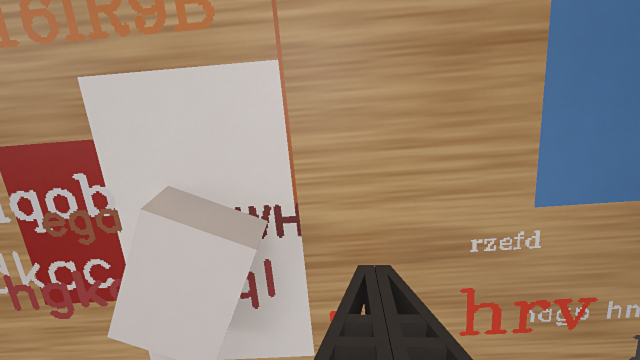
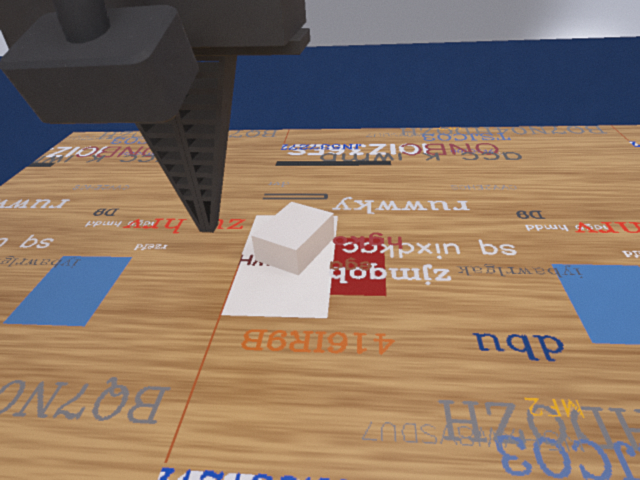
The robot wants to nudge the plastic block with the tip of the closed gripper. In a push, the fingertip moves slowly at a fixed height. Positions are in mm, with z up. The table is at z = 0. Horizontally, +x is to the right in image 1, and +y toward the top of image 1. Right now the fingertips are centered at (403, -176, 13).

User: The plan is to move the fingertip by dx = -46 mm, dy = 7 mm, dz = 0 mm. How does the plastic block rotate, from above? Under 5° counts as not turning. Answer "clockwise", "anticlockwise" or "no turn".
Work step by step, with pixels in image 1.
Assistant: The push goes from (373, 278) to (195, 251).
In image 1, it goes mostly left.
The center of mass is at (190, 277). Projected to the push's height, it's at (184, 286).
The push's line passes above the center of mass.
Pushing left, above the center of mass, turns it counterclockwise.
Answer: anticlockwise

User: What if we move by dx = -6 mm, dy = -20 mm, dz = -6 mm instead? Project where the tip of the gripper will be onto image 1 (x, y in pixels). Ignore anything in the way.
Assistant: (347, 327)

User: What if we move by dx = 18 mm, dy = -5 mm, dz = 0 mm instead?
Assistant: (443, 296)
